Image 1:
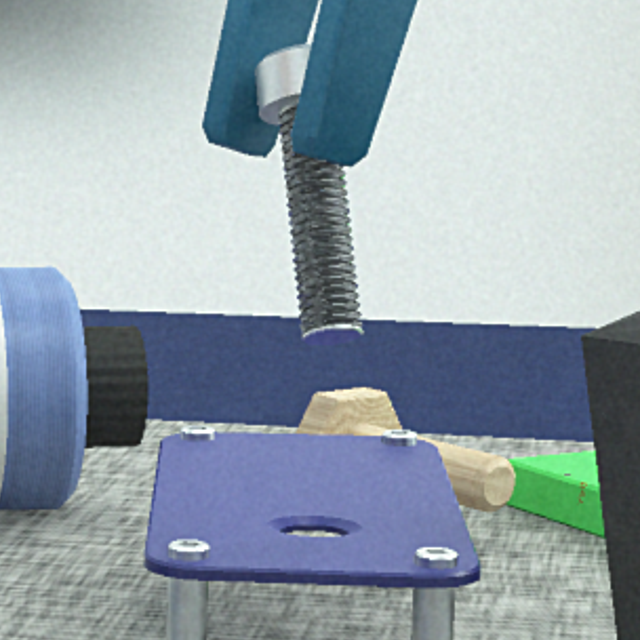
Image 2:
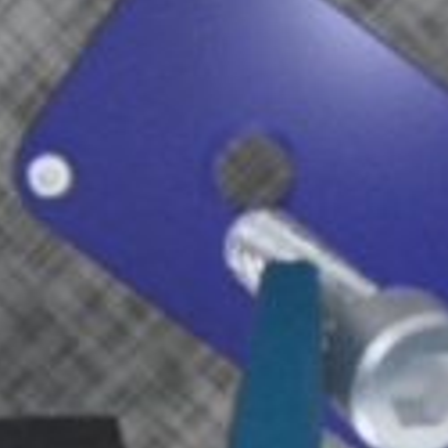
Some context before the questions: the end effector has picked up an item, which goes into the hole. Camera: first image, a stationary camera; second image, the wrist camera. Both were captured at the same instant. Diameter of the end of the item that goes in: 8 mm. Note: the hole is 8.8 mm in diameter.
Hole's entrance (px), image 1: [314, 525]
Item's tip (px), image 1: [332, 337]
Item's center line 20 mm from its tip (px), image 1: [316, 190]
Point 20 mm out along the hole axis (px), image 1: [320, 373]
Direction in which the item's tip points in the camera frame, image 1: [0.05, 0.97, -0.22]
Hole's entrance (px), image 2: [249, 172]
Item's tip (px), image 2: [260, 244]
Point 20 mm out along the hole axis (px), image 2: [233, 197]
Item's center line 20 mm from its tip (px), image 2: [338, 312]
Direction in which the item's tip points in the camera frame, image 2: [-0.43, -0.33, 0.84]
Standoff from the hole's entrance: 24 mm
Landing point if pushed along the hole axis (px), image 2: [276, 209]
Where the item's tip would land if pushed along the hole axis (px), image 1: [325, 517]

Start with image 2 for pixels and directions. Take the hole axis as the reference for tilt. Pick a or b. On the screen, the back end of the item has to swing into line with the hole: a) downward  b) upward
b

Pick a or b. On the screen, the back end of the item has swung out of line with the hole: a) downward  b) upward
a

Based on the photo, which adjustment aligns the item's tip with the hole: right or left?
Left

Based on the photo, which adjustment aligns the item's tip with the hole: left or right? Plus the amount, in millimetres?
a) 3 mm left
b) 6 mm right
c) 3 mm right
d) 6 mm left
a

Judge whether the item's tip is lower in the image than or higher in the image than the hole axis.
Lower

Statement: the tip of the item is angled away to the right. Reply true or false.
false

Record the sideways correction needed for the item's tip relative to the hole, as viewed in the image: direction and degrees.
Right, 24°
